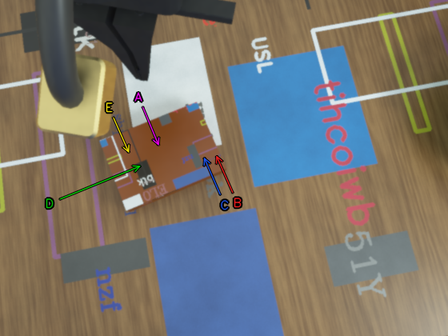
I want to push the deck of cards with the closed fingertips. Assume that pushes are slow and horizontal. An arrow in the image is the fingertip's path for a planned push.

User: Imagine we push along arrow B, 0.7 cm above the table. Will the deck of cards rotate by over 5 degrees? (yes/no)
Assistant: yes
